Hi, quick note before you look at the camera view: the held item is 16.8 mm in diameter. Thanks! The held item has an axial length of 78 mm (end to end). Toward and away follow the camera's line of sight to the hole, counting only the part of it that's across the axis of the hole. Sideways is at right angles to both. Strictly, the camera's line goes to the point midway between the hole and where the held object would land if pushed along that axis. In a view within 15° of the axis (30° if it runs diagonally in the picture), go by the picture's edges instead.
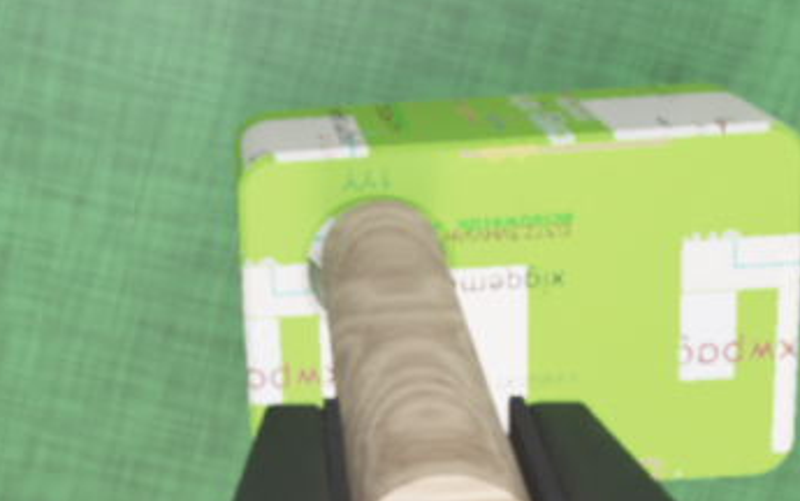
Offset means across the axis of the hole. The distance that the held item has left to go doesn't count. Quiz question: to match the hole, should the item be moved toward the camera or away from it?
Away from it

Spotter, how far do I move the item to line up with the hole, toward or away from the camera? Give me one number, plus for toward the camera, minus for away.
-2.6 mm

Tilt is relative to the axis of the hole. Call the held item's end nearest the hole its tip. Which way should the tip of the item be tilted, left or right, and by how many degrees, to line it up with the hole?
Left, 3 degrees

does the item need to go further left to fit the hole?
yes

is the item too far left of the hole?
no

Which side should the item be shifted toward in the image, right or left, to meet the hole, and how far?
Left, 1.0 mm
